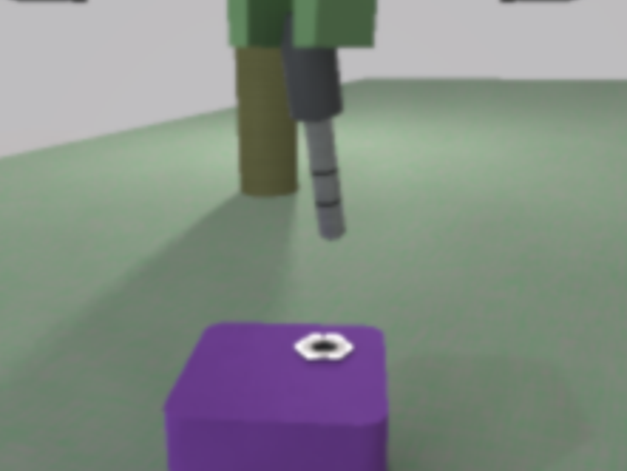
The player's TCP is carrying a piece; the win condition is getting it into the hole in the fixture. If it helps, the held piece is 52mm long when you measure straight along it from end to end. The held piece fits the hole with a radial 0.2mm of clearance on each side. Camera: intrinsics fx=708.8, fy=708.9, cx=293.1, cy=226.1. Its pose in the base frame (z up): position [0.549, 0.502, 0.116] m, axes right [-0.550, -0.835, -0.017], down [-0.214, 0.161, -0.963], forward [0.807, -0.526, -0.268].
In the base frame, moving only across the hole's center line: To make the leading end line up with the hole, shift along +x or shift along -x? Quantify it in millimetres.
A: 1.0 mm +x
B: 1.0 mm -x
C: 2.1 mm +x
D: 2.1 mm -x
C

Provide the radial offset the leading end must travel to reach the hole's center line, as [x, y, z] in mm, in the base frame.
[2.1, 1.2, 0.0]

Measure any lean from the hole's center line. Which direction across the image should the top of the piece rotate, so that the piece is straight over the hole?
Right

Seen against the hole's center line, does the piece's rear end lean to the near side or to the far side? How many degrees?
10 deg to the near side

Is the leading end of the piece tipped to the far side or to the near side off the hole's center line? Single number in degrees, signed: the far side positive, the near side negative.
+10

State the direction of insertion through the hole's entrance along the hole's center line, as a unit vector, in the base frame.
[0.00, 0.00, -1.00]

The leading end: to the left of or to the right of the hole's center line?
Right

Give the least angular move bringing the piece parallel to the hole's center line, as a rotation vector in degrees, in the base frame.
[11, 4, 0]
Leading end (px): (332, 236)
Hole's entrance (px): (324, 346)
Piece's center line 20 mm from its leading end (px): (322, 156)
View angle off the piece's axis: 64 deg
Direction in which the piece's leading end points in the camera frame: [0.14, 0.90, 0.42]
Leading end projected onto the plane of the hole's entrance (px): (333, 348)
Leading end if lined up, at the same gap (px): (323, 235)
